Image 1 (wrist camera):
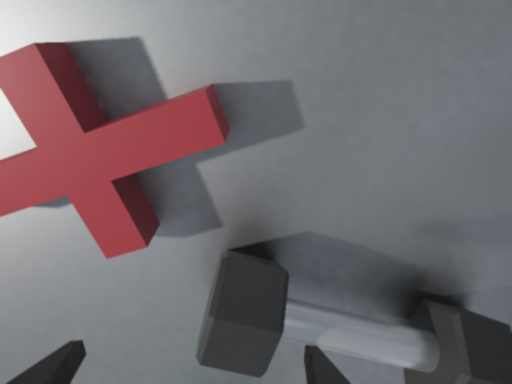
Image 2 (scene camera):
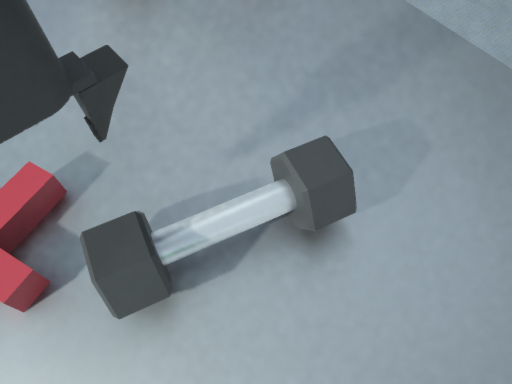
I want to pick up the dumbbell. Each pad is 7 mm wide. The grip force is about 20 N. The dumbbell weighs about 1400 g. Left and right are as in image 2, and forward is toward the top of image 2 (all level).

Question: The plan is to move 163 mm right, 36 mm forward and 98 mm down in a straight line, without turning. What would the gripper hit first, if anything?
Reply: The dumbbell
